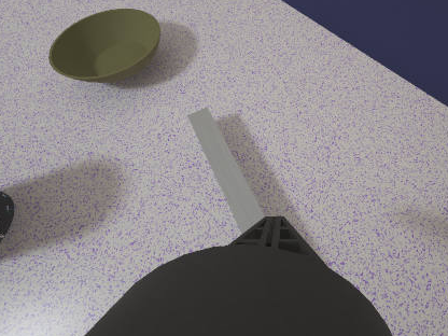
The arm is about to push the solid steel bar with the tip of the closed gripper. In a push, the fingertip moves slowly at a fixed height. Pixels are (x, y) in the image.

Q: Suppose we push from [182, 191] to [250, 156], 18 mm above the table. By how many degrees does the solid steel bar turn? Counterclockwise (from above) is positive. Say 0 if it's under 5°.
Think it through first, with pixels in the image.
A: In the image, it goes mostly right.
The center of mass is at [235, 188].
The push's line passes above the center of mass.
Pushing right, above the center of mass, turns it clockwise.
Answer: -24
